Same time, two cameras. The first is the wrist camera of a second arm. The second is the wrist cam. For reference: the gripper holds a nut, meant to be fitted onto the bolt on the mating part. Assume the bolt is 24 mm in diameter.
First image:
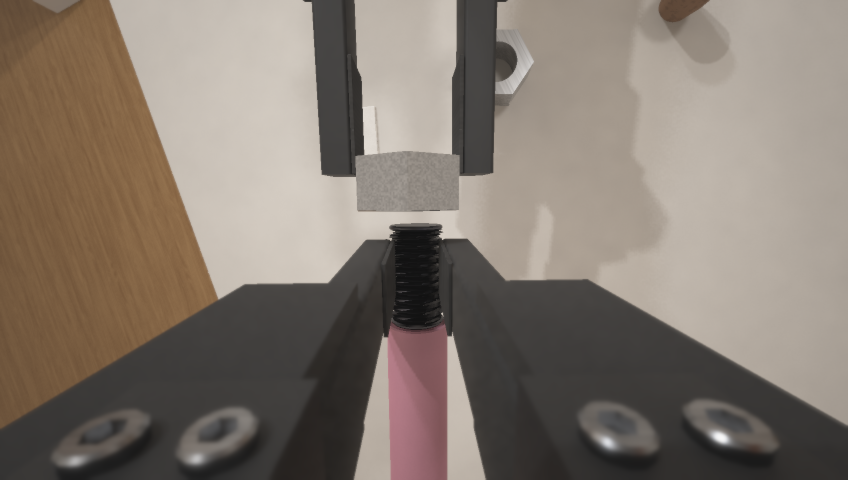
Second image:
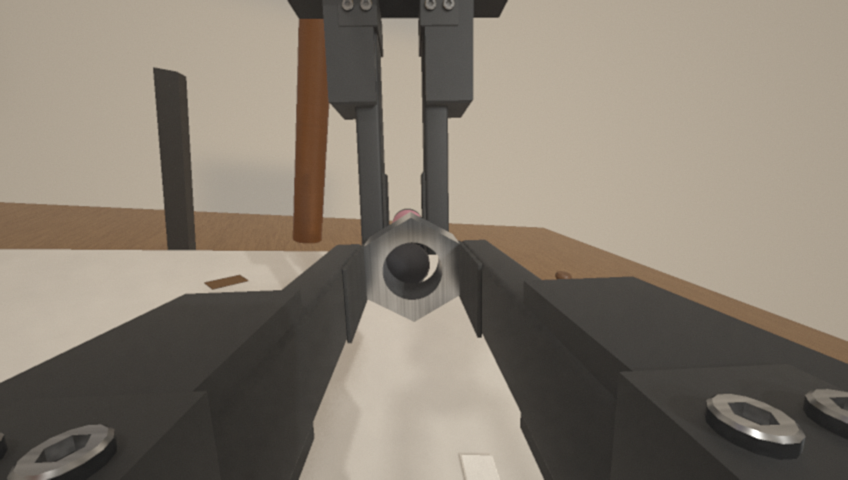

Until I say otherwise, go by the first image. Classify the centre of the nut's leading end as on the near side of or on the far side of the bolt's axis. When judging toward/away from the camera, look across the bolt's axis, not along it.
Near side
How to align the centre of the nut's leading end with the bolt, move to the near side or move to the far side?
Far side
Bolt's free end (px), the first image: [415, 224]
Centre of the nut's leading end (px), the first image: [408, 210]
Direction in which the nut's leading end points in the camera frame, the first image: [0.01, 0.99, 0.12]
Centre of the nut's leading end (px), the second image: [412, 258]
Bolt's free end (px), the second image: [406, 265]
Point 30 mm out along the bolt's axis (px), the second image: [405, 286]
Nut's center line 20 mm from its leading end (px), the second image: [412, 271]
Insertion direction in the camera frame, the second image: [-0.03, -0.20, 0.98]
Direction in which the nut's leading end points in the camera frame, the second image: [-0.03, -0.20, 0.98]
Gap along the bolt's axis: 6 mm
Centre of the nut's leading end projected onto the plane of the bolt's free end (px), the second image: [411, 255]
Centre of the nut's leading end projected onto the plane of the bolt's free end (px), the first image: [409, 225]
